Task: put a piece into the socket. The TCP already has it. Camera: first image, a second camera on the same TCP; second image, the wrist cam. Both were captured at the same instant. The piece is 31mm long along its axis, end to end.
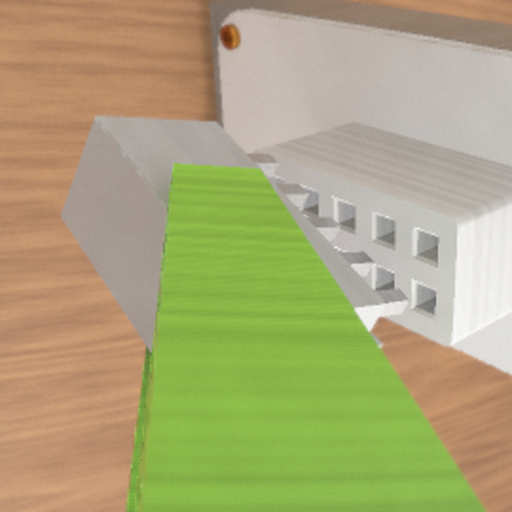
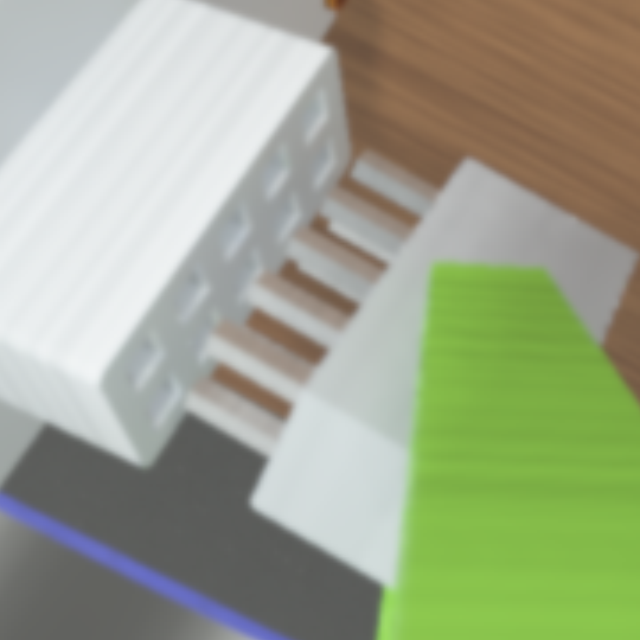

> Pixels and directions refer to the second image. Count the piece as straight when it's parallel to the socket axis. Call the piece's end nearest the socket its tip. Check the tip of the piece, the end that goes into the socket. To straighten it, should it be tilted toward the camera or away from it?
Away from it

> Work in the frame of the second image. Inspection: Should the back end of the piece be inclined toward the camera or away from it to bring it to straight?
The back end should be inclined 13° toward the camera.

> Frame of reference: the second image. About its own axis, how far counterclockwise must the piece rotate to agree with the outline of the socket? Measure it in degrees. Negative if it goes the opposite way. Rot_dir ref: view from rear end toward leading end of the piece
22

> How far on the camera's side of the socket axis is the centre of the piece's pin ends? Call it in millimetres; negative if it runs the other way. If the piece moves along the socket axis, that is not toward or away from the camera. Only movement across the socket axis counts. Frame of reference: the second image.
0.1

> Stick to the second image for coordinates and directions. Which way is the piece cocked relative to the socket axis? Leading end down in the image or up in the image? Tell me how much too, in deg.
8 degrees up

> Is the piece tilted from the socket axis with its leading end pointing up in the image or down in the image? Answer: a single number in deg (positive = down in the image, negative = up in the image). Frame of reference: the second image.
-8
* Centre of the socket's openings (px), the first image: [344, 240]
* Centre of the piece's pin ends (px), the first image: [320, 250]
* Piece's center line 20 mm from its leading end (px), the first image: [212, 256]
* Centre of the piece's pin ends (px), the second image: [282, 267]
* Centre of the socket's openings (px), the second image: [242, 254]
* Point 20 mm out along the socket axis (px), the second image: [419, 327]
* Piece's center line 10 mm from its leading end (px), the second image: [369, 317]
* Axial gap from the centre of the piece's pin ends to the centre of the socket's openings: 4.6 mm
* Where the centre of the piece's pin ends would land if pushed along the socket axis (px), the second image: [242, 251]
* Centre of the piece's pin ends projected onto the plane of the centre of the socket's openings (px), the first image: [343, 241]
